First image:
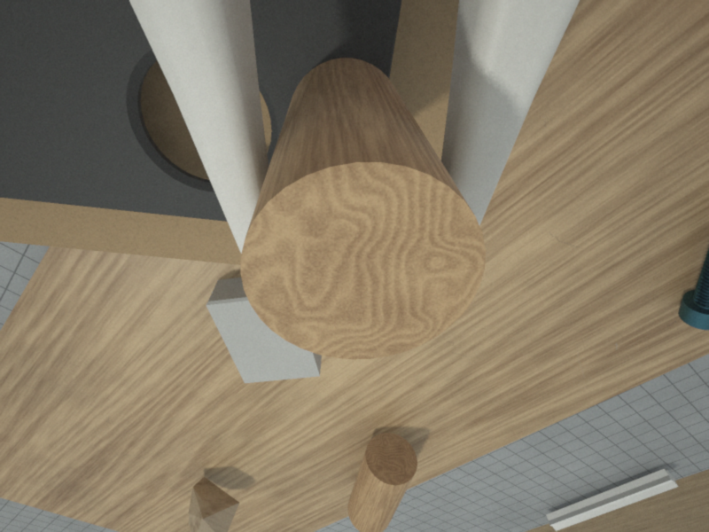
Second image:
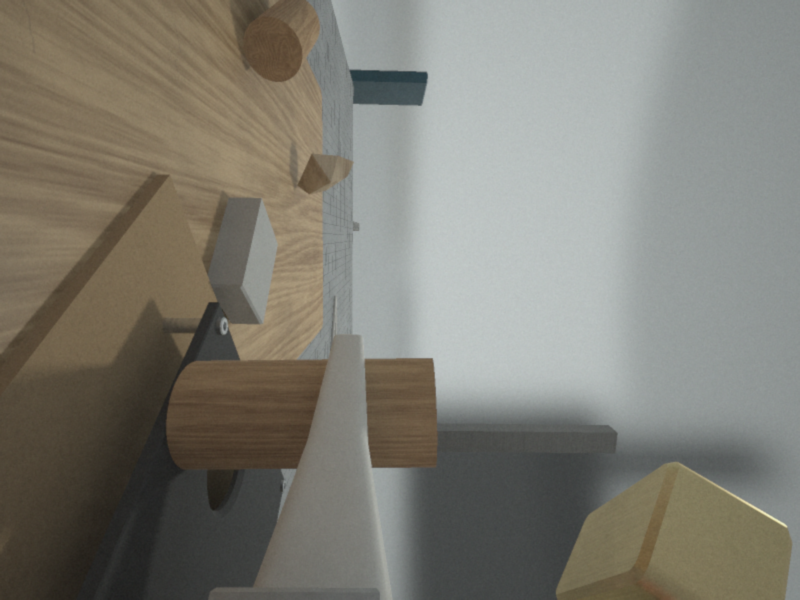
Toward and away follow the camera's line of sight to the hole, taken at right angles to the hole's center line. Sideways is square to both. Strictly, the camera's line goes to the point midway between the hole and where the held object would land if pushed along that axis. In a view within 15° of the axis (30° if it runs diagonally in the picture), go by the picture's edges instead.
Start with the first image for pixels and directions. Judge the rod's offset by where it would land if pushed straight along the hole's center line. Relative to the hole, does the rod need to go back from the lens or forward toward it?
Back from the lens, 22.8 mm.
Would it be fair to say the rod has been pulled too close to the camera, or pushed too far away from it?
pulled
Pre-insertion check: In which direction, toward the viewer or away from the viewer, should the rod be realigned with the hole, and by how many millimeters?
Away from the viewer, 22.8 mm
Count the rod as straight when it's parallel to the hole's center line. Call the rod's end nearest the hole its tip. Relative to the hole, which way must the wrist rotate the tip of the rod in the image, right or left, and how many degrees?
Right, 2 degrees
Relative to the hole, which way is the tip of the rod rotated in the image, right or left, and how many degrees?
Left, 2 degrees
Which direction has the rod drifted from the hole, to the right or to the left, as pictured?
It has drifted to the right.
